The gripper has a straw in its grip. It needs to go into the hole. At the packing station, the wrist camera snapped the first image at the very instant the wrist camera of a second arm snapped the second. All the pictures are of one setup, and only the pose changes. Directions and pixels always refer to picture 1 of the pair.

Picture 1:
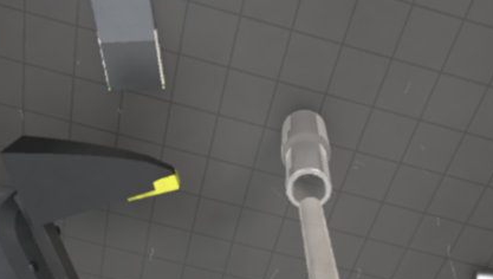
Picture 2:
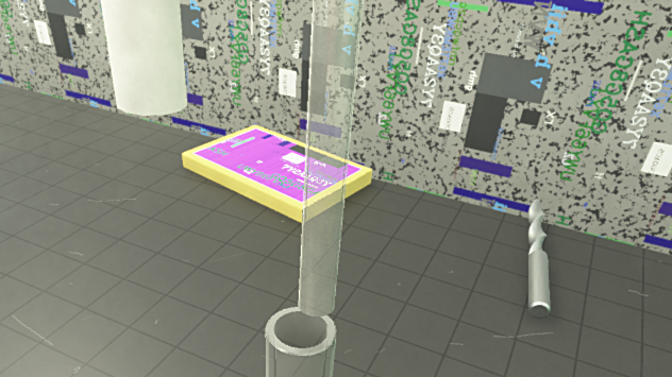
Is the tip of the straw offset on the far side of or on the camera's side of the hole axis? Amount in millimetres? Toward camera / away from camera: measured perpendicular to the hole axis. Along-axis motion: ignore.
3 mm to the far side
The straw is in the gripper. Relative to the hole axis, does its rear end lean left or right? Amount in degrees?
3.0° right
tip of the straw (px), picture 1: (310, 207)

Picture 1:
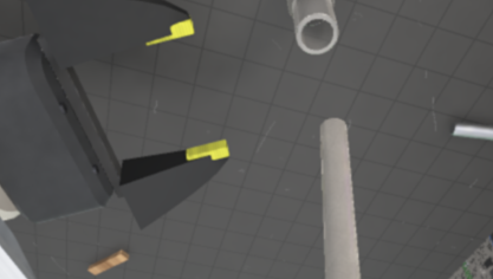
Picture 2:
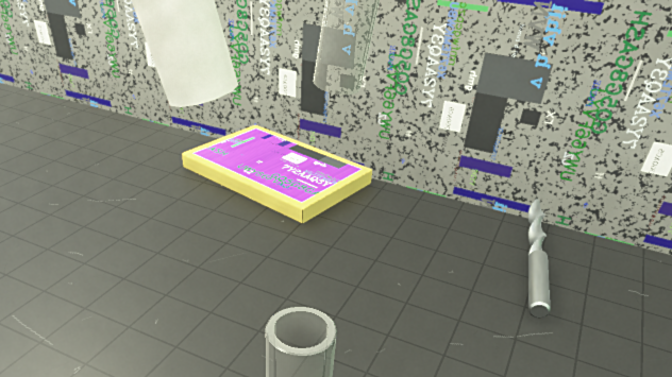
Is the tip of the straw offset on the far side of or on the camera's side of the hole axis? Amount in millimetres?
5 mm to the far side
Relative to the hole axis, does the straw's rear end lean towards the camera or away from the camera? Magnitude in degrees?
5.8° away
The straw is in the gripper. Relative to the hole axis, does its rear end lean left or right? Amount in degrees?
4.7° left
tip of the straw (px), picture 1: (333, 128)

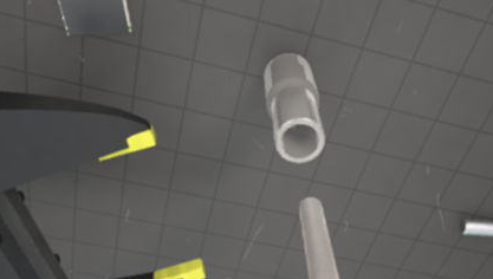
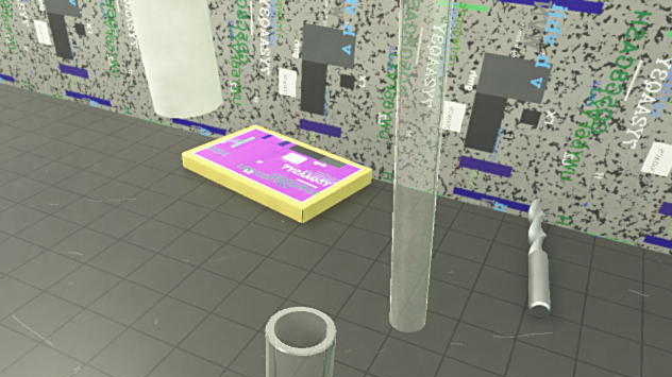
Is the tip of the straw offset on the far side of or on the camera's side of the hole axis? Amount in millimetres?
27 mm to the far side
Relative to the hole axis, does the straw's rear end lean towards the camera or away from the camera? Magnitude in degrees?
6.2° towards
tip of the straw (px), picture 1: (310, 207)

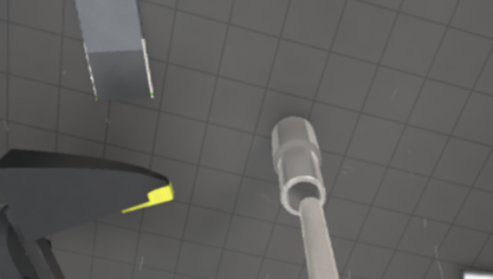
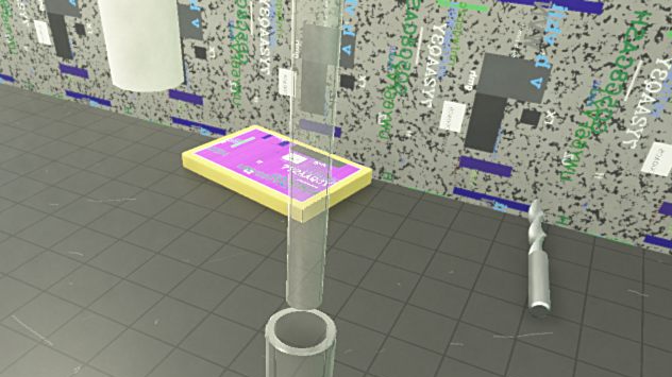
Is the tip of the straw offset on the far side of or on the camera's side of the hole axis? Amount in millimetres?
0 mm
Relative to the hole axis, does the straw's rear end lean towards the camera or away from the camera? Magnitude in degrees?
0.0°
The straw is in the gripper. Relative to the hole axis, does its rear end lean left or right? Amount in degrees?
0.0°
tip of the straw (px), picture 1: (310, 207)

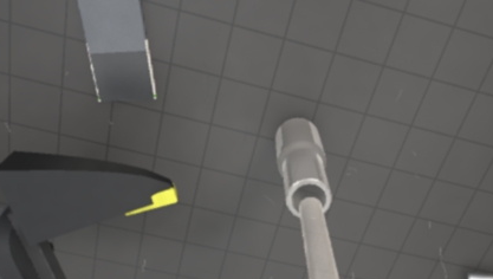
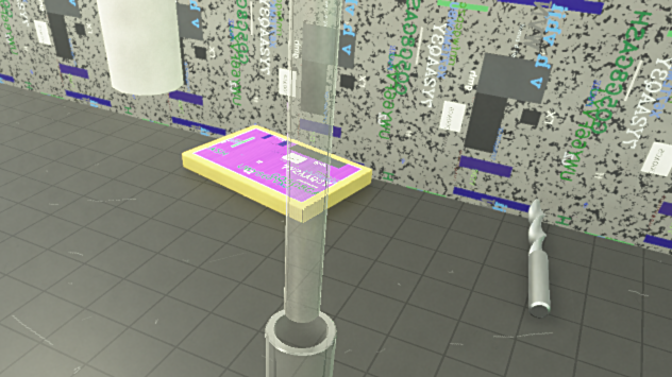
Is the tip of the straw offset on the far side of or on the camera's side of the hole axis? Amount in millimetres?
0 mm
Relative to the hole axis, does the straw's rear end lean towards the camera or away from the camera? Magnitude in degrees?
0.0°
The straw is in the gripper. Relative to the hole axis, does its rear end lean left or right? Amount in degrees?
0.0°
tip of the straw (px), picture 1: (310, 207)
